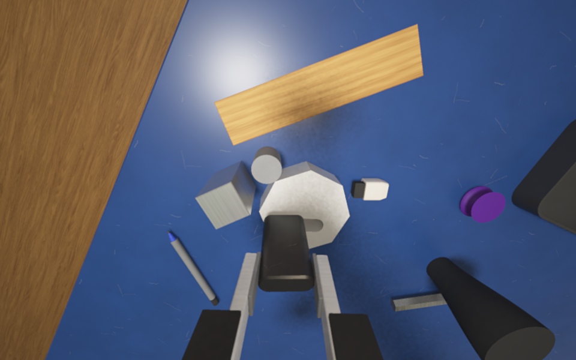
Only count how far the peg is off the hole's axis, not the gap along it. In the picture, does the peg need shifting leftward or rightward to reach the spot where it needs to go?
It needs shifting rightward.

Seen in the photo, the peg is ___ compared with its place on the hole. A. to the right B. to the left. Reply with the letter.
B

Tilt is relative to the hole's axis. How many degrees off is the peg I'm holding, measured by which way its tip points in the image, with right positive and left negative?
2°

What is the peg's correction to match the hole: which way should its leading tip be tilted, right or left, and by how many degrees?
Left, 2 degrees

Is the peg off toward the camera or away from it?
toward

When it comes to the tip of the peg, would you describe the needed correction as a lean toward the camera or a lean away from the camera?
Away

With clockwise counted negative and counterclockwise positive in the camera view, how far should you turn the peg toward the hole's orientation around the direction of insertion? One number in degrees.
-4°

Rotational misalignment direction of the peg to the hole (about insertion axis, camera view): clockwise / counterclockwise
counterclockwise

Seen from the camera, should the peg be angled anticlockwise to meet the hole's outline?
No
